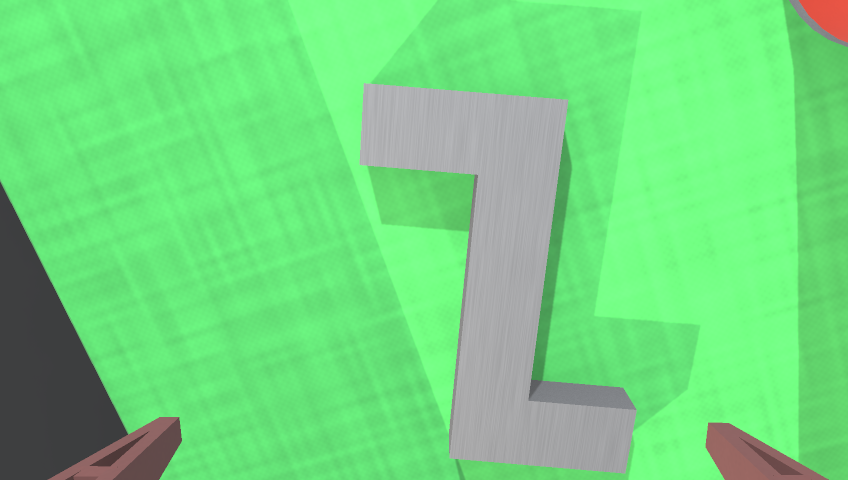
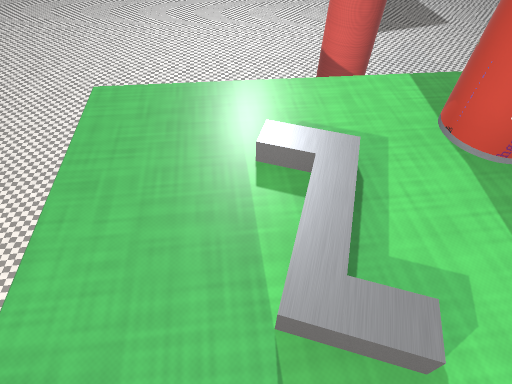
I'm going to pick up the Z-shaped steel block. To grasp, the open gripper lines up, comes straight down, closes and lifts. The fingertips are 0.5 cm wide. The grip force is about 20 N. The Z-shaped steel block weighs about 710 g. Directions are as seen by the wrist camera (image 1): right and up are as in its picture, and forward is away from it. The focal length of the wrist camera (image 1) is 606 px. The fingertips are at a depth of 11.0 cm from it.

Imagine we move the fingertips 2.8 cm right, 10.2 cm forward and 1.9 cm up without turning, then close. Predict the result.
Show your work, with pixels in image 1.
Open fingertips: [375, 284] and [648, 286]
Their height above the table: 1.2 cm
Way in: clear.
The fingers overlap it by 0.5 cm from their tips.
Width at the pads: 2.5 cm
Once gripped, the pads press on it about 5° from head-on.
Weight: about 710 g
Center of mass: [501, 285], 0.1 cm horizontally from the middle of where it's gripped
The pads can hold that.
Answer: It's held firmly, and lifts cleanly.

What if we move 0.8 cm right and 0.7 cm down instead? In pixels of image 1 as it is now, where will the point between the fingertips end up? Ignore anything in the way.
[486, 468]

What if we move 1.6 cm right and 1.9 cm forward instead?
[511, 403]

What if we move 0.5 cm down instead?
[439, 457]

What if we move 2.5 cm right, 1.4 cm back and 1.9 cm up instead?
[603, 337]
